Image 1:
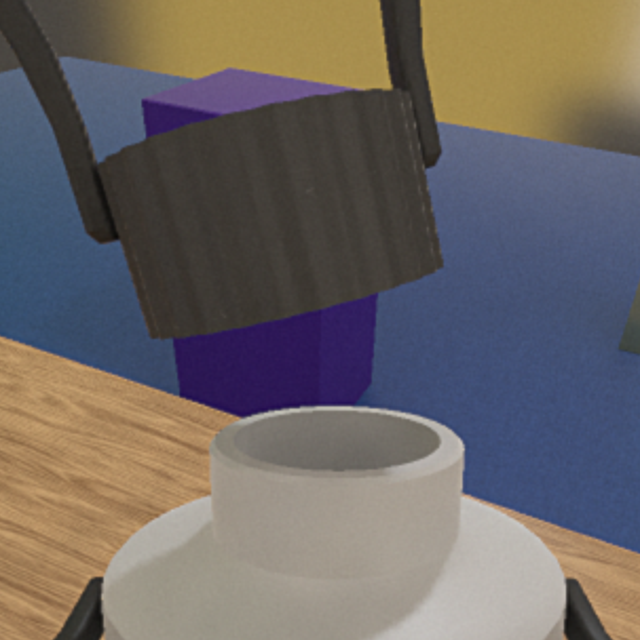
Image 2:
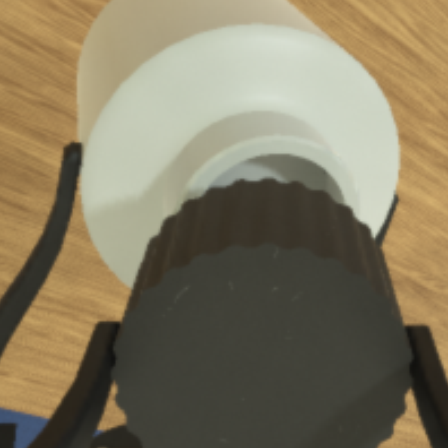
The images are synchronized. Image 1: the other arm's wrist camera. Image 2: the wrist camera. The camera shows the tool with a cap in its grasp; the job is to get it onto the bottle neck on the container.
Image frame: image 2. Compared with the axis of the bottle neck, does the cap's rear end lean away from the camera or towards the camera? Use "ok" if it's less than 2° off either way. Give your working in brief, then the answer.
Leading end at (264, 294)
20 mm back along its center line: (263, 352)
If it were straight, that would be at (289, 355)
The difference has a component of 11.8 px towards the camera
At about 4.31 px/mm, that's 11.8 / 4.31 = 2.7 mm
Its rear end leans asin(2.7 / 20) = 8° that way, so its leading end points away from the camera
Answer: Towards

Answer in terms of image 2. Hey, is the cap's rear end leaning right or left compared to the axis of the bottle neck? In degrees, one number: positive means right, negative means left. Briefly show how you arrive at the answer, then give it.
Leading end at (264, 294)
20 mm back along its center line: (263, 352)
If it were straight, that would be at (289, 355)
The difference has a component of 22.2 px left
At about 5.55 px/mm, that's 22.2 / 5.55 = 4.0 mm
Its rear end leans asin(4.0 / 20) = 12° that way, so its leading end points right
Answer: -12

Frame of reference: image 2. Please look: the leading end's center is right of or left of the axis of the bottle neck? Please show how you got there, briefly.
Leading end at (264, 294), bottle neck at (269, 227)
Gap along the axis ≈ 25.8 mm
Pushed straight on, it lands at (239, 232)
Its miss has a component of 30.1 px left
Scale that way ≈ 4.24 px/mm
Offset = 30.1 / 4.24 = 7.1 mm
Answer: Left
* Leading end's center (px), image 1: (297, 298)
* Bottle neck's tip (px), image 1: (337, 436)
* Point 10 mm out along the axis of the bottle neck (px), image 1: (337, 384)
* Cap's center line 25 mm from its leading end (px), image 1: (260, 151)
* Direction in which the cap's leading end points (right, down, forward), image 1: [0.23, 0.94, 0.24]
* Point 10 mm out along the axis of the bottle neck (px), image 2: (280, 249)
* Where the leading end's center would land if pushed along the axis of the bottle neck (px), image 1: (298, 439)
